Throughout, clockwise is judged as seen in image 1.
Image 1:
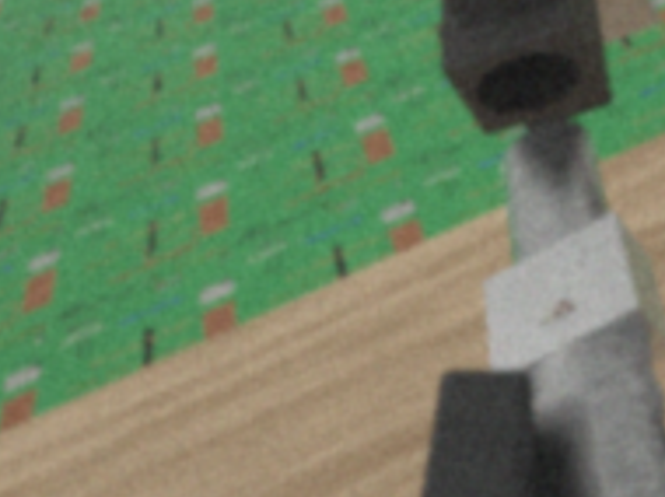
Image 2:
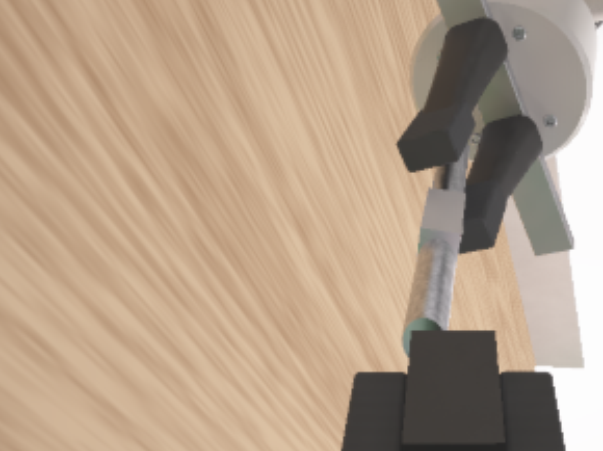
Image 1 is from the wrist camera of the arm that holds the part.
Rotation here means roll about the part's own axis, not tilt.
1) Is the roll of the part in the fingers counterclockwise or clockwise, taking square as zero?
Counterclockwise
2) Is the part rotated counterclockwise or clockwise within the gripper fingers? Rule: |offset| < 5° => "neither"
Counterclockwise
